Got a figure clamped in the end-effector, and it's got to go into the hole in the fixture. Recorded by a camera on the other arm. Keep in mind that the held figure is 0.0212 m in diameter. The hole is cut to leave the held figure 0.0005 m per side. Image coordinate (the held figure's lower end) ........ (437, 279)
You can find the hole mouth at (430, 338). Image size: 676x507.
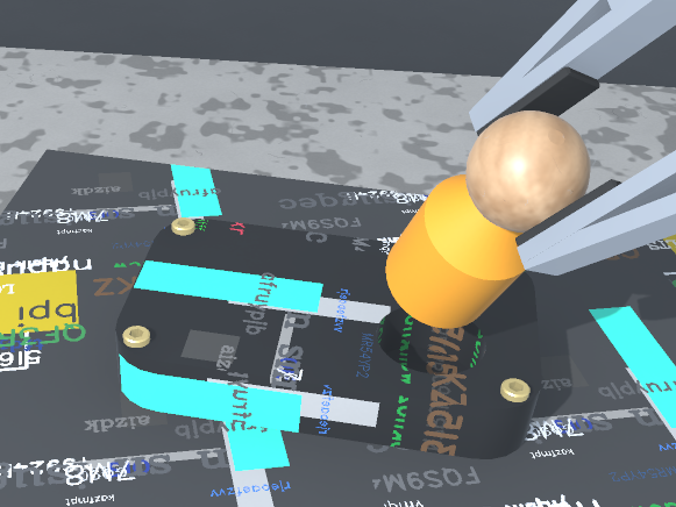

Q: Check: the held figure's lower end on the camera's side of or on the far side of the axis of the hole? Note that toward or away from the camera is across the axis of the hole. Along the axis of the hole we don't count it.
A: Camera's side
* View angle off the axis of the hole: 52 degrees
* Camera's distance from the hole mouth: 20.2 cm
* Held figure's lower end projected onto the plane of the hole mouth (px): (425, 342)
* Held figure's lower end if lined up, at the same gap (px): (443, 275)
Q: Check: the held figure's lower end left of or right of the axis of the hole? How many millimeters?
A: Left, 1.0 mm
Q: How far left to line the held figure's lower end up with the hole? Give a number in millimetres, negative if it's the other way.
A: -1.0
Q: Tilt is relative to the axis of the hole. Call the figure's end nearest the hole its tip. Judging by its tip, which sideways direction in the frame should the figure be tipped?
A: Right
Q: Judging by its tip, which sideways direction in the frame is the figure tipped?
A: Left
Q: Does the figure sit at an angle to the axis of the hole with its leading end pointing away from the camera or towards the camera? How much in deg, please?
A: Away, 23 degrees
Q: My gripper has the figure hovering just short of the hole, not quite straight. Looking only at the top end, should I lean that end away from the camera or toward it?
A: Away from the camera.
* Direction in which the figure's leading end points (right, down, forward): [-0.21, 0.39, 0.89]
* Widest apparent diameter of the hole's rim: 111 px
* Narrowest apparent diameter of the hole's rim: 67 px
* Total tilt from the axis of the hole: 28 degrees
